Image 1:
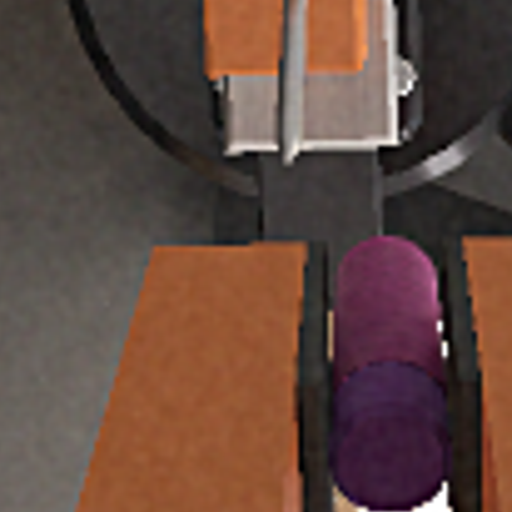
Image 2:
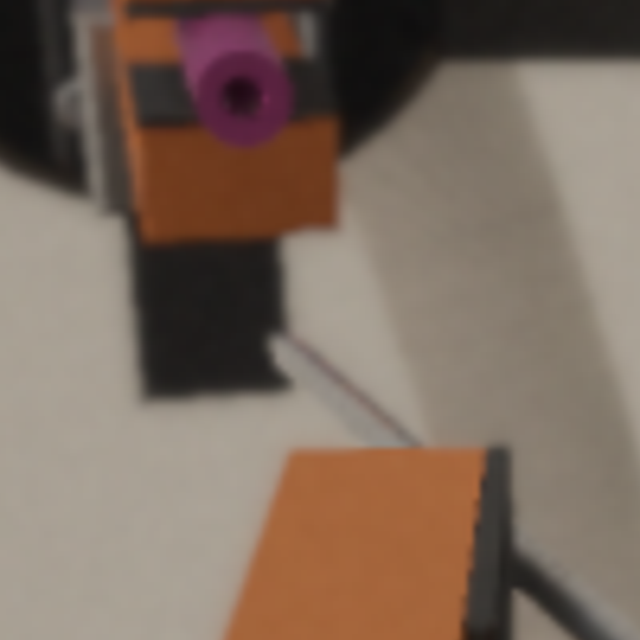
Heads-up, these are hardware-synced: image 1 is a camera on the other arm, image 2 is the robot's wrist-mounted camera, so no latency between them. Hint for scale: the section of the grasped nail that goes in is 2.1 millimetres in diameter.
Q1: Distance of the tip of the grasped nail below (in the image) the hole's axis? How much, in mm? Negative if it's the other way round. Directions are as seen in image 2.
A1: 7.0
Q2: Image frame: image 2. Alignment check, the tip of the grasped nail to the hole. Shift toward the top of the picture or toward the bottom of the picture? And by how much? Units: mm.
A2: 7.0 mm up
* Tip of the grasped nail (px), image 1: (288, 160)
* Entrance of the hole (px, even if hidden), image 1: (385, 284)
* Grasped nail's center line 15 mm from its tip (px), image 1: (291, 69)
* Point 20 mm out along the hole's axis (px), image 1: (383, 184)
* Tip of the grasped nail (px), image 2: (275, 337)
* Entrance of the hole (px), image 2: (243, 98)
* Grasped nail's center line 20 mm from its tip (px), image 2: (398, 449)
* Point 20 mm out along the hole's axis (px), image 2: (270, 168)
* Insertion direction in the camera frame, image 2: [-0.21, -0.39, 0.89]
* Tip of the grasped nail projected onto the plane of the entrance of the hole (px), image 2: (236, 208)
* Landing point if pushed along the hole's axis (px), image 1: (270, 303)
